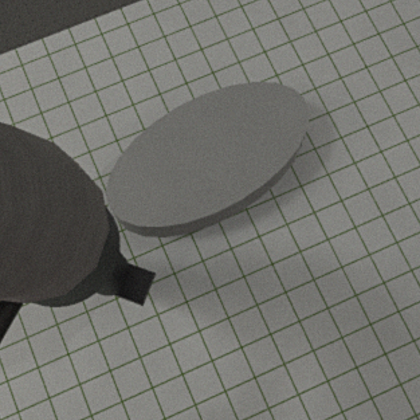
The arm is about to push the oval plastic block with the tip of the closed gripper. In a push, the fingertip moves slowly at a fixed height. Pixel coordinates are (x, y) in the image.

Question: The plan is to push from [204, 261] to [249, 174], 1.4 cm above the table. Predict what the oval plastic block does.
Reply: It slides, and turns counterclockwise by about 15° (seen from above).
